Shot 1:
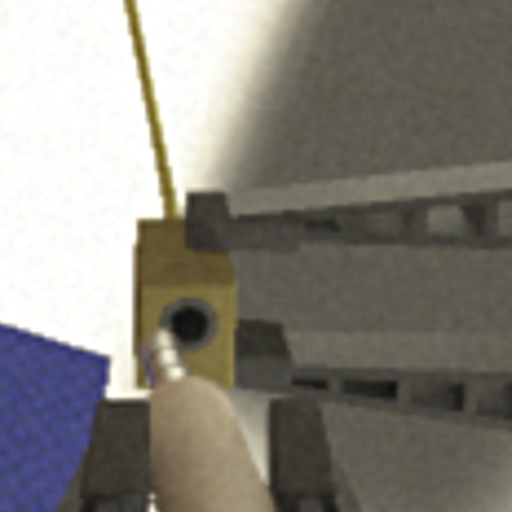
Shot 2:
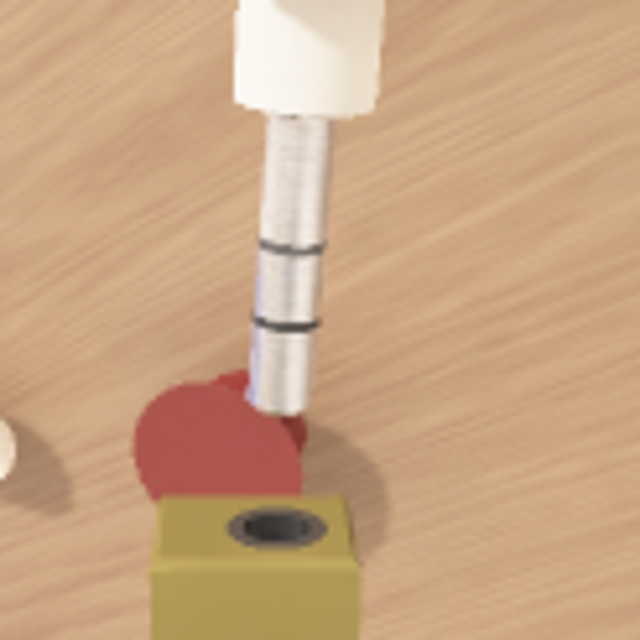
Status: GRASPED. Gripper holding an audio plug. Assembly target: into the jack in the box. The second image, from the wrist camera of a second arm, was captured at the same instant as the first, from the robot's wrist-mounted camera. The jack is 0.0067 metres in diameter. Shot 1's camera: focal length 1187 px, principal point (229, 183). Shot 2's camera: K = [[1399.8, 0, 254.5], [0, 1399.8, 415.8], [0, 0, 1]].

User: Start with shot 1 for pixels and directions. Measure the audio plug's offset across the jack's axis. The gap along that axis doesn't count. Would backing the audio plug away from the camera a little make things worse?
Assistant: No

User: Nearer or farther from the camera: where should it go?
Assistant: farther

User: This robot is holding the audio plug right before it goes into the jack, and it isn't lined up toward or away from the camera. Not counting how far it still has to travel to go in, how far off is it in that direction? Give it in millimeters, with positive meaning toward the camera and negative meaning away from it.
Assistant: +1 mm

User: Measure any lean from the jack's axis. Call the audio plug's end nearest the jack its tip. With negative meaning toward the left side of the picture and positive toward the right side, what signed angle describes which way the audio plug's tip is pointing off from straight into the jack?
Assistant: -5°

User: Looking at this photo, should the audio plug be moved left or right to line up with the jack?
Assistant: It should be moved right.

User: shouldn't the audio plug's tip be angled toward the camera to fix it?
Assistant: yes

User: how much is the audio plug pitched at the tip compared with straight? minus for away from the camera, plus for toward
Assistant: -3°

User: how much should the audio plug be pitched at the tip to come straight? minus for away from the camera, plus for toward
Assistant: +3°
